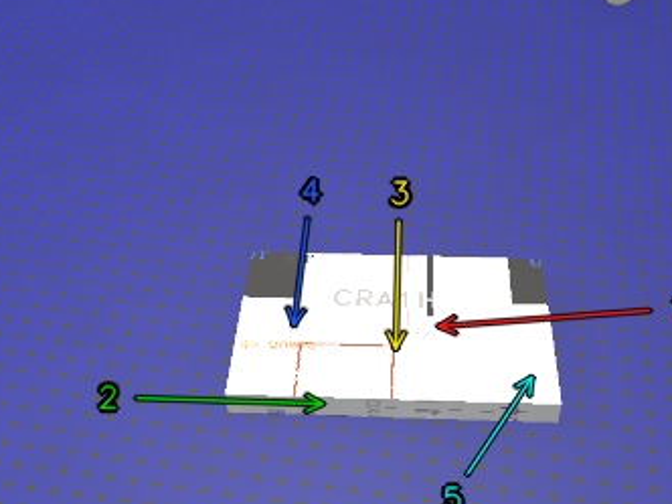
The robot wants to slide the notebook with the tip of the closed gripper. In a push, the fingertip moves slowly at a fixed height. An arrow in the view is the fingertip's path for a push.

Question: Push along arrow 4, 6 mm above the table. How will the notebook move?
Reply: It slides, and turns counterclockwise by about 25° (seen from above).
